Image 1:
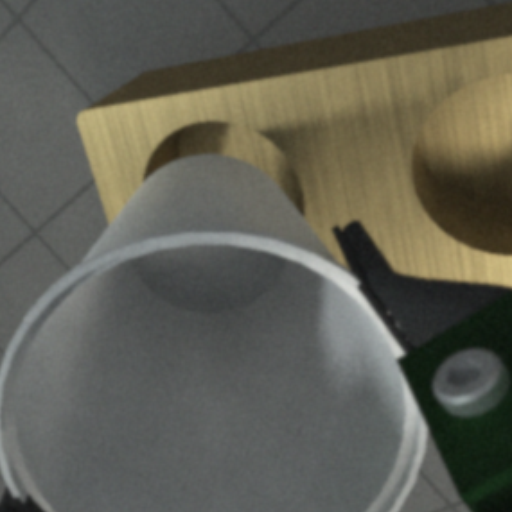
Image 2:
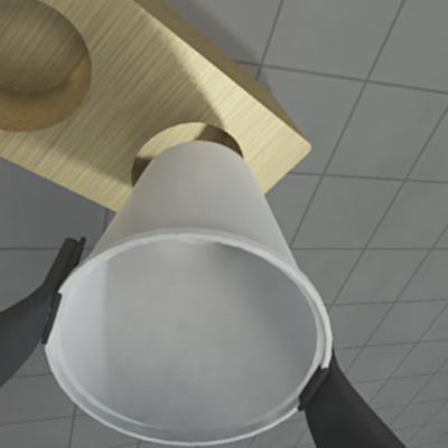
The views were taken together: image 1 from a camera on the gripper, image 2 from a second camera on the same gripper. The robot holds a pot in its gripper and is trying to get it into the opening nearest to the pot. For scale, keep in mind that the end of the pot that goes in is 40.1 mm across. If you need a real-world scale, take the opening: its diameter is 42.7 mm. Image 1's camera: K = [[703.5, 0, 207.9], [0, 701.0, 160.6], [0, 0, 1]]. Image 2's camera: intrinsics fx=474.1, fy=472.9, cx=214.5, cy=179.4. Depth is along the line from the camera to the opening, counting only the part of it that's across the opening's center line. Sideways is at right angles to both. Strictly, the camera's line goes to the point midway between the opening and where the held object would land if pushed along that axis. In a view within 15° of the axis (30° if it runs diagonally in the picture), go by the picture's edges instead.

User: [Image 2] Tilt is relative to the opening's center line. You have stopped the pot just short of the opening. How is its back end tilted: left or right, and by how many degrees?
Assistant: Left, 10.9°

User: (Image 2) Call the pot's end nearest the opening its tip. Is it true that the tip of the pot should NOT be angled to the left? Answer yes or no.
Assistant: no

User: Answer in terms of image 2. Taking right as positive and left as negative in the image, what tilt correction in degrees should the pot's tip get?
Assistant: -10.9°

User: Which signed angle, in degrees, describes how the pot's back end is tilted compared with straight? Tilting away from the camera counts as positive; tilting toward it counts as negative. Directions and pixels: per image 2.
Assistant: -15.3°

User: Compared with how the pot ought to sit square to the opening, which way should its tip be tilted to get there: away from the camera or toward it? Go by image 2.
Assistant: Toward it

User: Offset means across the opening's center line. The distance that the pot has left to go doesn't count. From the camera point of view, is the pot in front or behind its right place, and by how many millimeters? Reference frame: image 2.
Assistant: In front, 3 mm
